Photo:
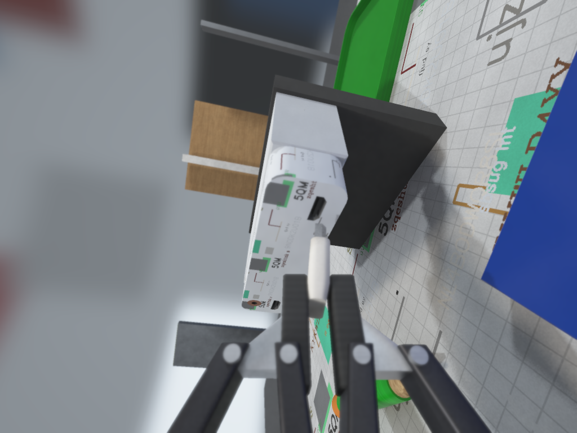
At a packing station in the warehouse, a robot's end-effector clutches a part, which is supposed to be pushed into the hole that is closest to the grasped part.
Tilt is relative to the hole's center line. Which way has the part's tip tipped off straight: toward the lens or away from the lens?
Away from the lens, by 2°.
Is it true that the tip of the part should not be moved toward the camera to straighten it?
No
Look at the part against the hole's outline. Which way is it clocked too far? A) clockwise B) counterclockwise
B
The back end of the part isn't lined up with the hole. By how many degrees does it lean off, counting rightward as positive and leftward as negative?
-6°
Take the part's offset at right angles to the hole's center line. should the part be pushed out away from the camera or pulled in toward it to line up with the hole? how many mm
pulled in toward the camera, 7 mm
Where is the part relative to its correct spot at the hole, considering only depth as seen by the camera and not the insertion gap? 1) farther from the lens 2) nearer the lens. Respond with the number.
1
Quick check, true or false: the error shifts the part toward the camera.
False
